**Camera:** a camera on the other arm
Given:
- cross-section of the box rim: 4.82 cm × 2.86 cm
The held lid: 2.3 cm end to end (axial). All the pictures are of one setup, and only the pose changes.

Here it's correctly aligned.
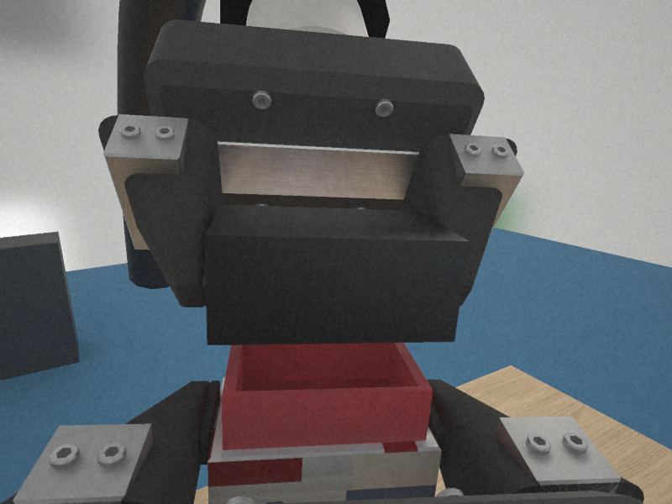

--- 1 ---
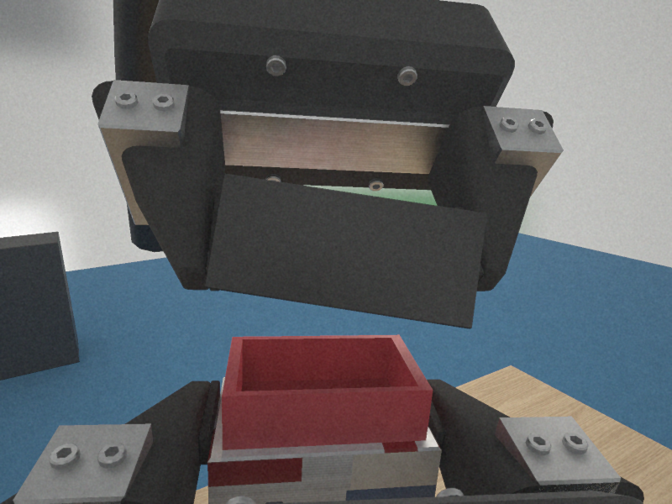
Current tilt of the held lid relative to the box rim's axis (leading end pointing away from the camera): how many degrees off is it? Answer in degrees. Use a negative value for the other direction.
-20

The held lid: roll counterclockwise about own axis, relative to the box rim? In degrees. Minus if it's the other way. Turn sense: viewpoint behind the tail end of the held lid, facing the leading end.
-10

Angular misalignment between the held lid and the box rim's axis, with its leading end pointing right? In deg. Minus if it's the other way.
-5

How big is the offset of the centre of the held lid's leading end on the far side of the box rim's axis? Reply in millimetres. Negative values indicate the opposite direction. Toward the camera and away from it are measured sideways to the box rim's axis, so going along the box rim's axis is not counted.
-5

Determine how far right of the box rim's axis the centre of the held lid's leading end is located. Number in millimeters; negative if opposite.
3

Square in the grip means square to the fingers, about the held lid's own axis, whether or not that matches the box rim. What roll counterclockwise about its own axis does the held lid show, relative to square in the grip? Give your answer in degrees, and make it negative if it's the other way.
-9
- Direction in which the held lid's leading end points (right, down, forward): [-0.15, 0.99, -0.07]

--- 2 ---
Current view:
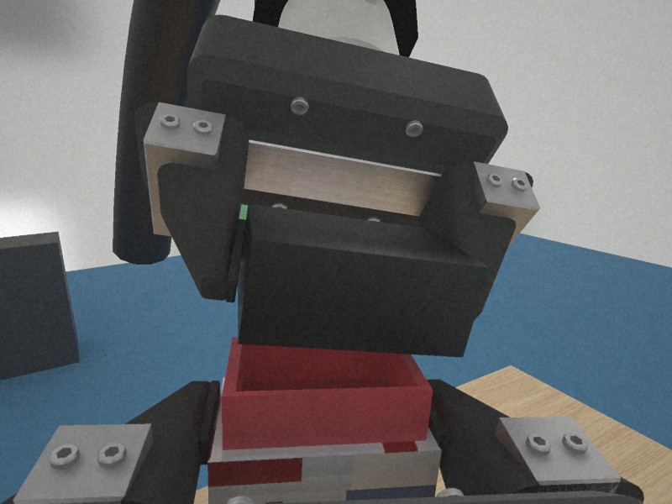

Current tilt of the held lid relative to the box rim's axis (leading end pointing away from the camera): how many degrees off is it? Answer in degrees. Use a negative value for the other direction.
0

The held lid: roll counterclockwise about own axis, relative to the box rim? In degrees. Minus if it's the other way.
4

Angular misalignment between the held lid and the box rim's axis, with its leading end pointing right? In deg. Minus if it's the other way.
-7

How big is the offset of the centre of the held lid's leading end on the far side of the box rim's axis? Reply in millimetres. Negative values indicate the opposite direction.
4

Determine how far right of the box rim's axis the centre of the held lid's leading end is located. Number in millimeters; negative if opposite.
4

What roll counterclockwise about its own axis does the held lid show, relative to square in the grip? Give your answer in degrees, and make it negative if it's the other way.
4
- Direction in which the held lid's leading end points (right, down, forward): [-0.18, 0.94, 0.27]

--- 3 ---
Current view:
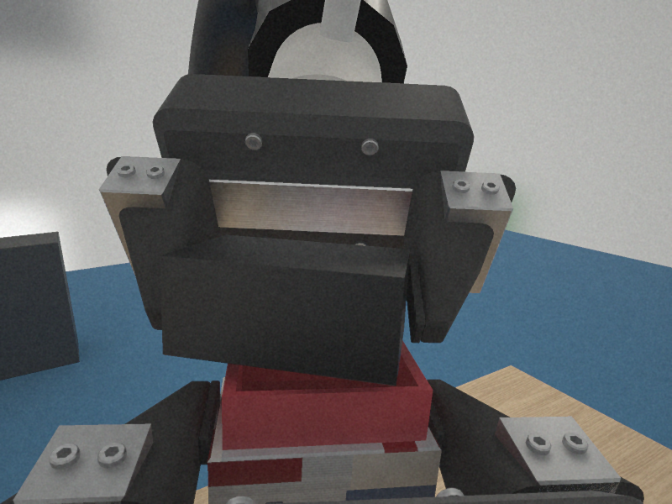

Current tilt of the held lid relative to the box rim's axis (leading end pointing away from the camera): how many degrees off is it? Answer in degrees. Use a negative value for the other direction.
-5

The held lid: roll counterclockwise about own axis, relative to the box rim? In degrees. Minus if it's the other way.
-19

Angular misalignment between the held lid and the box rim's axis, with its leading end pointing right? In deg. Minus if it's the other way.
1

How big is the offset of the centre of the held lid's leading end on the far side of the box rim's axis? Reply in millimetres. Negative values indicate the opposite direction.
1

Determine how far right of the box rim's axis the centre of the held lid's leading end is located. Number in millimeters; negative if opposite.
-7

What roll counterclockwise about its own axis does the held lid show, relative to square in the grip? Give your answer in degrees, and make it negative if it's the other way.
-11
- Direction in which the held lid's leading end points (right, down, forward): [-0.05, 0.98, 0.19]

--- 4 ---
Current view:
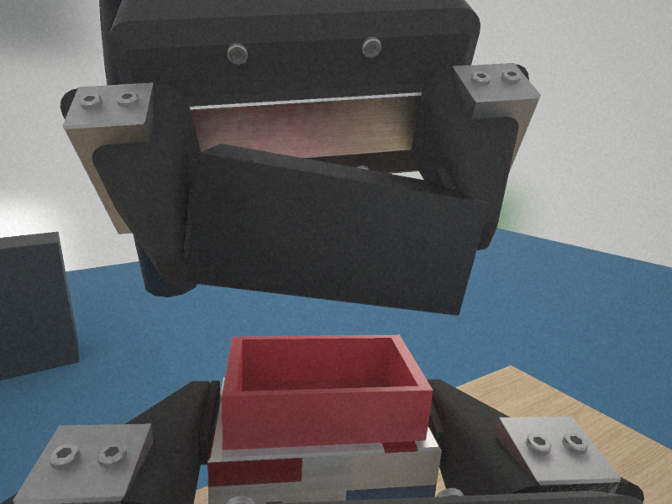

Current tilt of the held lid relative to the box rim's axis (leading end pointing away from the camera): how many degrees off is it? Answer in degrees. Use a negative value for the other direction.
-1

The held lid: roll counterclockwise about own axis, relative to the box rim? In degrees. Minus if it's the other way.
0

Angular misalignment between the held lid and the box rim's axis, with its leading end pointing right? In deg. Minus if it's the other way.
-7

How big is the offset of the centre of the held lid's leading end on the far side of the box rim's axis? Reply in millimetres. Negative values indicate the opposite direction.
-7

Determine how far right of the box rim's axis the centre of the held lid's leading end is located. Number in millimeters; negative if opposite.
-2

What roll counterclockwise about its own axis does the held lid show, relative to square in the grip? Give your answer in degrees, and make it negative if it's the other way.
0
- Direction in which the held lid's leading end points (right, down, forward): [-0.18, 0.95, 0.25]

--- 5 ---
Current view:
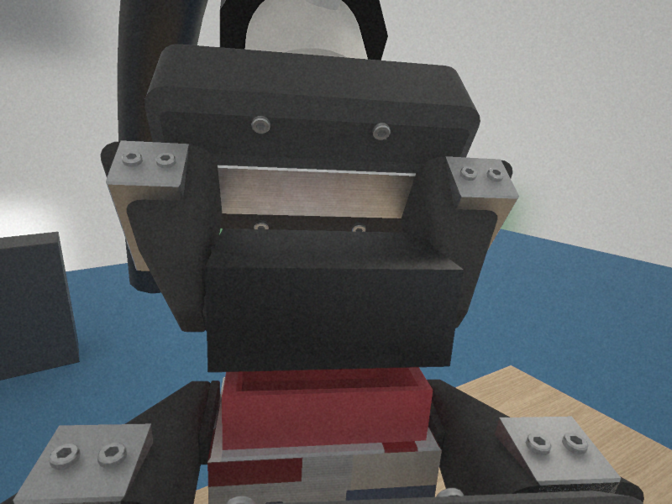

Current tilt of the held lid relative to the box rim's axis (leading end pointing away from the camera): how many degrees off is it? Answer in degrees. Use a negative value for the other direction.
0

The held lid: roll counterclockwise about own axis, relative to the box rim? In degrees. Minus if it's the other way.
0

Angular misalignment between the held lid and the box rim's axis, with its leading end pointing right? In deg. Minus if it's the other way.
0

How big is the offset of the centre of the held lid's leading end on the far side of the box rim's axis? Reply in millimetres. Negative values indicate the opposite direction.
0

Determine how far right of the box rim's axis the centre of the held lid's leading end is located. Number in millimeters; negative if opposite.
0

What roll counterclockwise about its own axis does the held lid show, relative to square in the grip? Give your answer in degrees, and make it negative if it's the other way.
0
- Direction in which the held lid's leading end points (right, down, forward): [-0.05, 0.96, 0.27]

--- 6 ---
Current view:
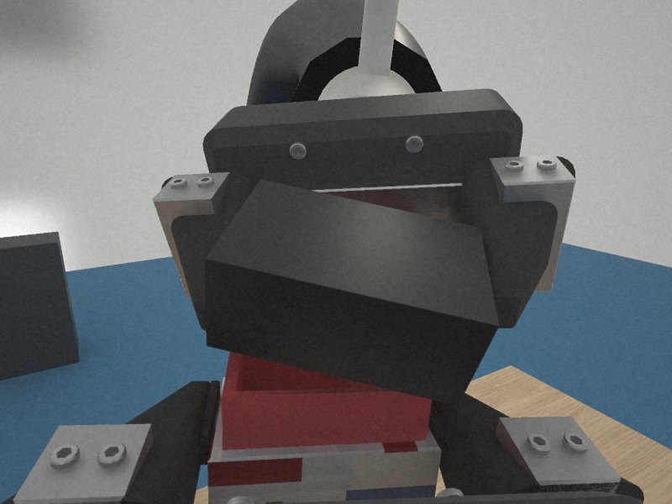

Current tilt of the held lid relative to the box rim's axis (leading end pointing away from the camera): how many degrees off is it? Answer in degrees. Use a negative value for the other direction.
20

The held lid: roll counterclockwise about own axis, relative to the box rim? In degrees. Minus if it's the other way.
-15

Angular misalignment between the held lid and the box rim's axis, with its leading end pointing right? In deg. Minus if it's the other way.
-6

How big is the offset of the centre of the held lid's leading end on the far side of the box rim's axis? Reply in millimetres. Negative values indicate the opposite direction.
-5

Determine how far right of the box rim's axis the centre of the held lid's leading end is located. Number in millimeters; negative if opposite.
4

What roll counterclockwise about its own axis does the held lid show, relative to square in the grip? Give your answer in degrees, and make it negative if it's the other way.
-5
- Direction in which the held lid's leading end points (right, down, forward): [-0.16, 0.80, 0.58]

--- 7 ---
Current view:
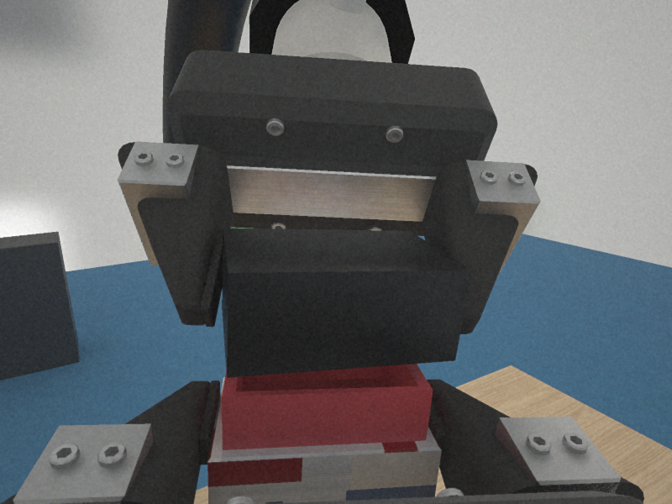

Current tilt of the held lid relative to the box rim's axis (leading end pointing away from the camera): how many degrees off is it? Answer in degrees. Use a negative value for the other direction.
1

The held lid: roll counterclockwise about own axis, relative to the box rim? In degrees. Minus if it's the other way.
7

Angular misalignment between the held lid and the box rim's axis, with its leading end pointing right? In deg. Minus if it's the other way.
-2

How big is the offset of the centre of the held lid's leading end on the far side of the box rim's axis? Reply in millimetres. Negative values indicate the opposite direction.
2

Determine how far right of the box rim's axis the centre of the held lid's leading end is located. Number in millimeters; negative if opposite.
1

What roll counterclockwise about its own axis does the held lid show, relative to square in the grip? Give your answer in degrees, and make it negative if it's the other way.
13
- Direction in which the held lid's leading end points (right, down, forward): [-0.09, 0.95, 0.29]
